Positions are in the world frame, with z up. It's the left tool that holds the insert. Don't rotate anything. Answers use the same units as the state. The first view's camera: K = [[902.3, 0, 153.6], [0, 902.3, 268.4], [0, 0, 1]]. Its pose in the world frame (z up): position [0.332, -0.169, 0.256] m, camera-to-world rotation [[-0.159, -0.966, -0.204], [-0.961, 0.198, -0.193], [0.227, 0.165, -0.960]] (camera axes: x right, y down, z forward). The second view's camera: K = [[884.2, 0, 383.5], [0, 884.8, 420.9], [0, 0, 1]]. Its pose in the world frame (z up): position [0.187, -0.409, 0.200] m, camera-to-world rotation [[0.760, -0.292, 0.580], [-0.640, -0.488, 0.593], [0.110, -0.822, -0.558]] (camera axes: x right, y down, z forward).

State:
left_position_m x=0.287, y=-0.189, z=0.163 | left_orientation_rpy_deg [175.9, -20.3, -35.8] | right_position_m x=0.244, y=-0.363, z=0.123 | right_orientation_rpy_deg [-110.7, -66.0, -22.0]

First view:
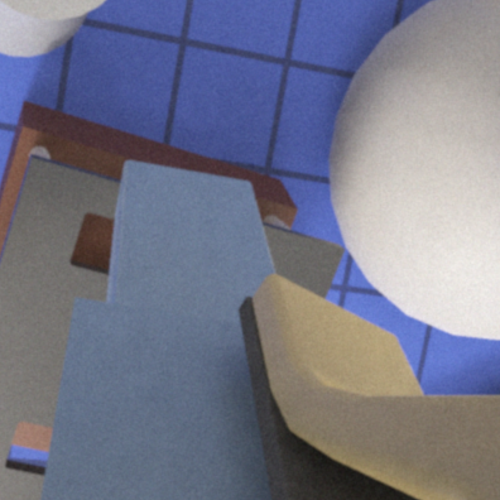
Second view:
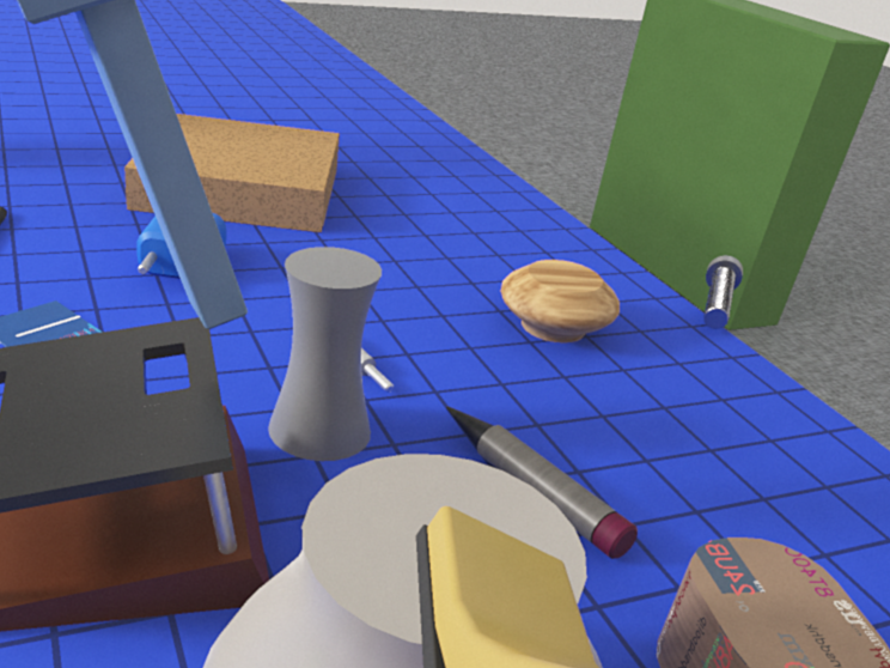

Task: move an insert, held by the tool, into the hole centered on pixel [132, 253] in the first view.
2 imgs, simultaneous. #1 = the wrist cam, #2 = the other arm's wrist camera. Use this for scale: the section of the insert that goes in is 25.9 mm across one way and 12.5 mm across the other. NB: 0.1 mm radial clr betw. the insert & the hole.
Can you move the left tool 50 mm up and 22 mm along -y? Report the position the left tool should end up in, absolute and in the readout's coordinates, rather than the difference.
x=0.287, y=-0.211, z=0.213

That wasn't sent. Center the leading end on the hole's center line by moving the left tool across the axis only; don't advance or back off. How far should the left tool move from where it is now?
x=-0.015, y=0.010, z=-0.003

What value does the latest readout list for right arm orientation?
[-110.7, -66.0, -22.0]
